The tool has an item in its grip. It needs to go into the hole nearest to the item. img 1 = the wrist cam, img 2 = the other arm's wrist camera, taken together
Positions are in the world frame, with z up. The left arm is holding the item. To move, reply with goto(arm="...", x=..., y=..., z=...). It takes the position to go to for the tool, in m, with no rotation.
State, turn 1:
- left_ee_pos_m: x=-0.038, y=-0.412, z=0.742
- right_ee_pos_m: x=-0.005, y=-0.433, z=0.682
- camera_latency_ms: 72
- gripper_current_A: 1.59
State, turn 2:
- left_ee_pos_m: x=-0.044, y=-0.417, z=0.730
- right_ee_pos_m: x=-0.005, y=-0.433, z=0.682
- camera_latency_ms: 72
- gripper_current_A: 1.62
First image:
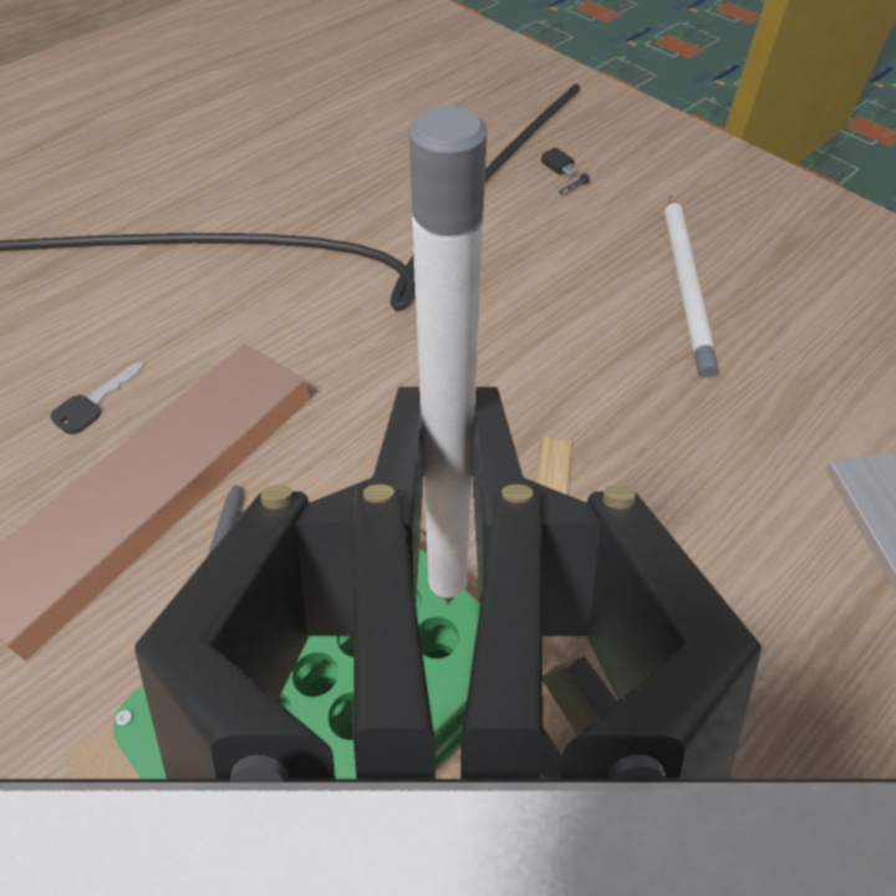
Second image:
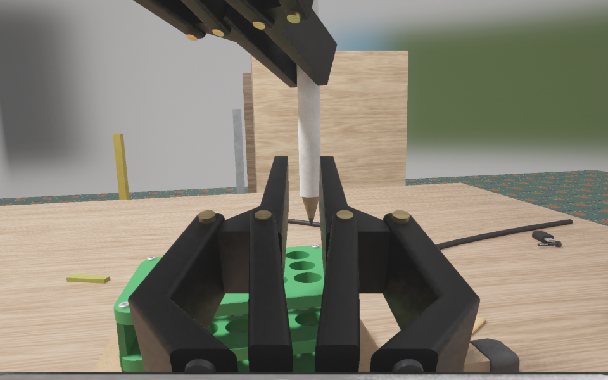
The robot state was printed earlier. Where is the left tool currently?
x=-0.044, y=-0.417, z=0.730

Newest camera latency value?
72 ms
